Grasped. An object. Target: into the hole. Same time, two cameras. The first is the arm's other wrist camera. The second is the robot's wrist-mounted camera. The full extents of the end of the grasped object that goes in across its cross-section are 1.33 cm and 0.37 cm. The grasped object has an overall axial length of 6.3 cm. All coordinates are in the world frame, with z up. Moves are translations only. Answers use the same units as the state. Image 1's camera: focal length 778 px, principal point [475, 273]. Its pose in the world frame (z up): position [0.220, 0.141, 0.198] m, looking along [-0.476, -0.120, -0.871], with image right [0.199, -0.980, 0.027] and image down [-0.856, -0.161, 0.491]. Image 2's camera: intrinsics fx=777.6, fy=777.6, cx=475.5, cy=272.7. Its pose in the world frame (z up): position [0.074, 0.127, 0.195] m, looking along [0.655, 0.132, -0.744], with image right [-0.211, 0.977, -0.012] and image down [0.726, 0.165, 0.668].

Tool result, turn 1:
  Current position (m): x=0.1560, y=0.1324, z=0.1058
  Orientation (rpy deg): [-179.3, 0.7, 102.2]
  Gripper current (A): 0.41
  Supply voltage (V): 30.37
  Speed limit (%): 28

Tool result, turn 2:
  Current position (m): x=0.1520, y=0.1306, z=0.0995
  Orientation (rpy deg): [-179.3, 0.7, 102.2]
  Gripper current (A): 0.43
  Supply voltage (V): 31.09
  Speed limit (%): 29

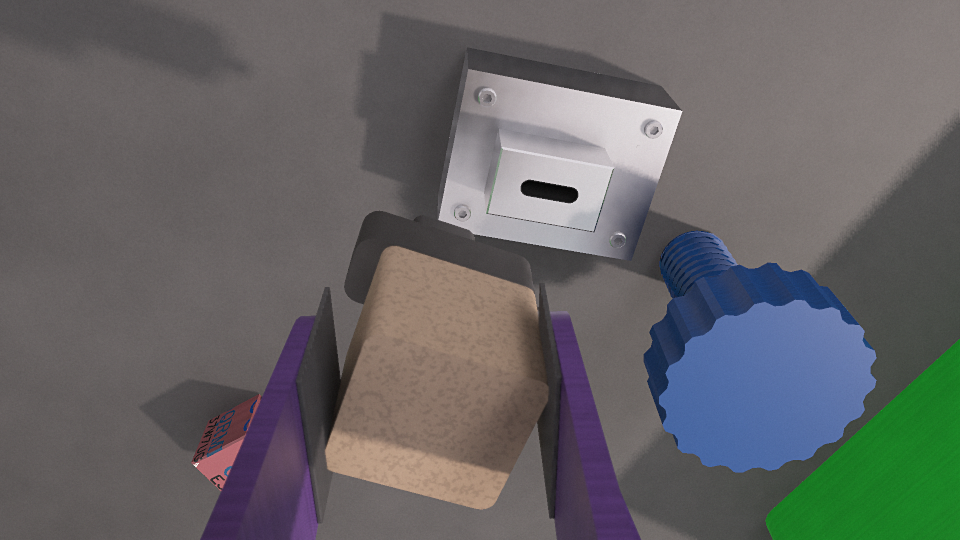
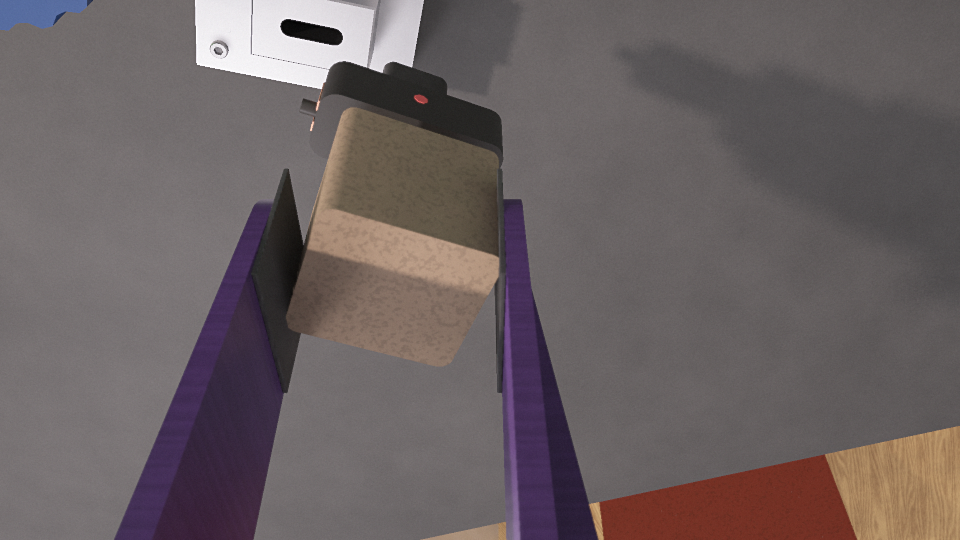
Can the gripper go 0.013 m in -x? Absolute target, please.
x=0.1390, y=0.1306, z=0.0995
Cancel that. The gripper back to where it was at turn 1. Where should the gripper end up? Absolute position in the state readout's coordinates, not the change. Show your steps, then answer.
Now at x=0.1520, y=0.1306, z=0.0995
Move by x=0.0040, y=0.0018, z=0.0063
x: 0.1520 + 0.0040 = 0.1560
y: 0.1306 + 0.0018 = 0.1324
z: 0.0995 + 0.0063 = 0.1058
=> x=0.1560, y=0.1324, z=0.1058
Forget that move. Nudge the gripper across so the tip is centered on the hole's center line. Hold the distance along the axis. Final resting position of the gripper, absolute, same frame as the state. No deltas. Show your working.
Now at x=0.1520, y=0.1306, z=0.0995
Move by x=0.0047, y=-0.0236, z=0.0000
x: 0.1520 + 0.0047 = 0.1567
y: 0.1306 - 0.0236 = 0.1070
z: 0.0995 + 0.0000 = 0.0995
=> x=0.1567, y=0.1070, z=0.0995
